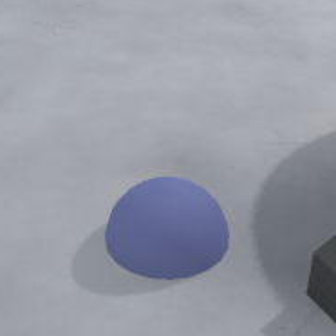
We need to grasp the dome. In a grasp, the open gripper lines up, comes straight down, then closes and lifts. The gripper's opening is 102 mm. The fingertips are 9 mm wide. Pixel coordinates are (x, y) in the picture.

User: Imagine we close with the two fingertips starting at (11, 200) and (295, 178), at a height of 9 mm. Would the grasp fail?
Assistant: Yes.
